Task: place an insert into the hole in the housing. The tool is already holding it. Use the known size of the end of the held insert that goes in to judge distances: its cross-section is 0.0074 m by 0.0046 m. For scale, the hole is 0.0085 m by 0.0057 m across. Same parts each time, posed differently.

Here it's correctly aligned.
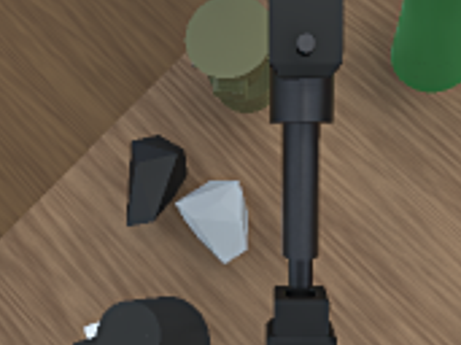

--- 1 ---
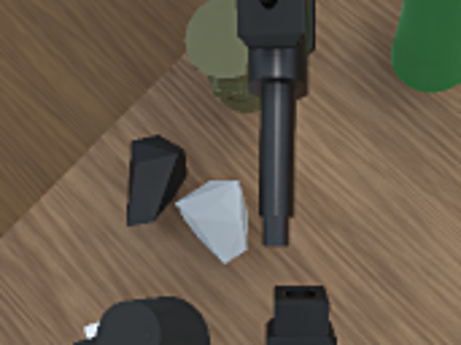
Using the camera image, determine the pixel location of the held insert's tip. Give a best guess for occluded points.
[276, 246]
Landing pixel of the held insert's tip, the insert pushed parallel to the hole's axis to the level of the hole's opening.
[276, 289]

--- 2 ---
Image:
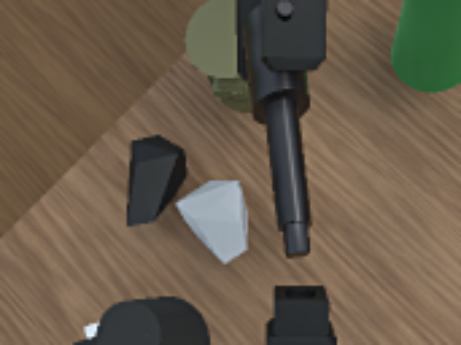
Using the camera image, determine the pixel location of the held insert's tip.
[298, 254]
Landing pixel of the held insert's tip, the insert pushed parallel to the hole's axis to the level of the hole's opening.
[297, 287]

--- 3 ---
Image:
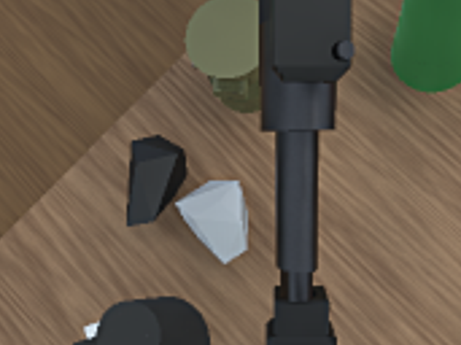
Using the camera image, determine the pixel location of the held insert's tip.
[296, 297]
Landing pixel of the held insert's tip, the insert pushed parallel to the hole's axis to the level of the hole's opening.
[296, 298]

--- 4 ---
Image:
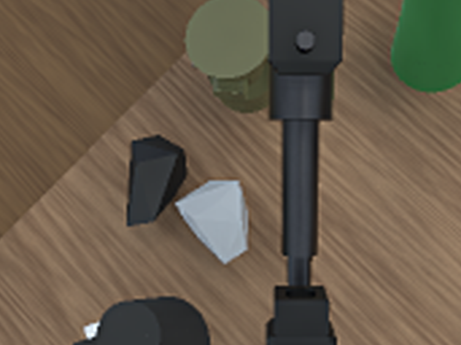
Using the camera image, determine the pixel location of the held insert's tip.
[298, 282]
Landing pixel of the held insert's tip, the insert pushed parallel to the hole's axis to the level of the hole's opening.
[298, 293]

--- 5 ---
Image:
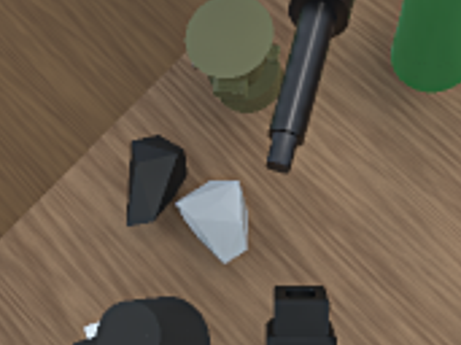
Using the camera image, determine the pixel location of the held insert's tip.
[277, 167]
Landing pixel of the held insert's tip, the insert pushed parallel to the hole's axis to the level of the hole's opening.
[278, 292]

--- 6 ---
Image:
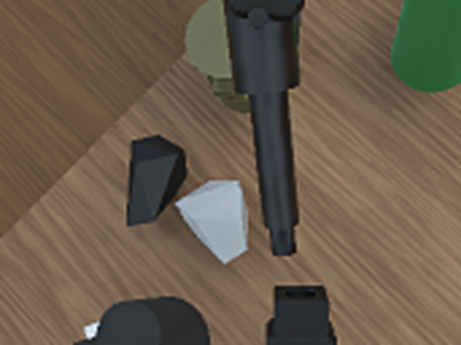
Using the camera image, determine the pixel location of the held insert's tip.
[284, 249]
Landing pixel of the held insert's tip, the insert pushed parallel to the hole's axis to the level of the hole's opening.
[284, 292]
